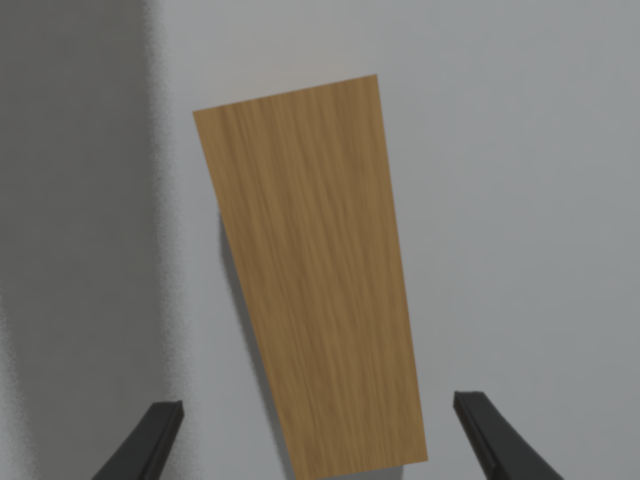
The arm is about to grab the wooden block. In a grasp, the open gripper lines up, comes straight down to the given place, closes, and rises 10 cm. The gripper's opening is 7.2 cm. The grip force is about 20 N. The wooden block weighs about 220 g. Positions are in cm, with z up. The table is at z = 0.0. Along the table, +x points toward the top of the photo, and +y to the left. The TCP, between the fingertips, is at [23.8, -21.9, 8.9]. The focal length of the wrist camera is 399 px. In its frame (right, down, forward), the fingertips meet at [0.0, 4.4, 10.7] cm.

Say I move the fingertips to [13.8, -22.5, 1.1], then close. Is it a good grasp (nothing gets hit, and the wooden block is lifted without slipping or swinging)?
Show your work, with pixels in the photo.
Open fingertips: [260, 452] and [395, 447]
Their height above the table: 1.1 cm
Way in: clear.
Between the pads: nothing. They close 0.5 cm to the side of it.
Answer: No
